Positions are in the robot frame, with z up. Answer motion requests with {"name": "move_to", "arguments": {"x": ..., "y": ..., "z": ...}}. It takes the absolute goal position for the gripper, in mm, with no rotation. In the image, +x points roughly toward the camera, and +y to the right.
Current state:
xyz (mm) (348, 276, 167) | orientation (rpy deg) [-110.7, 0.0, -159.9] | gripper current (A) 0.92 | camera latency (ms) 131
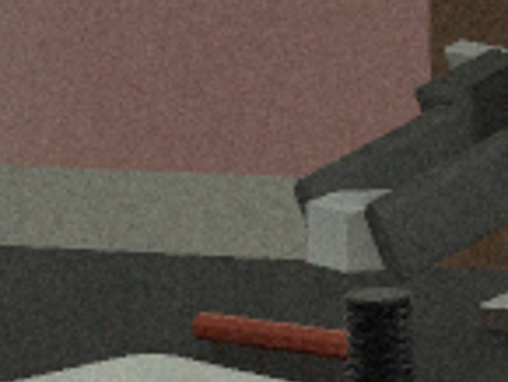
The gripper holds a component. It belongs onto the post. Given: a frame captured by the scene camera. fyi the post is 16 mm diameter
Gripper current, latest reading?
0.92 A
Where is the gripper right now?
(348, 276, 167)
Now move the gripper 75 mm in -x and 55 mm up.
{"name": "move_to", "arguments": {"x": 273, "y": 276, "z": 222}}
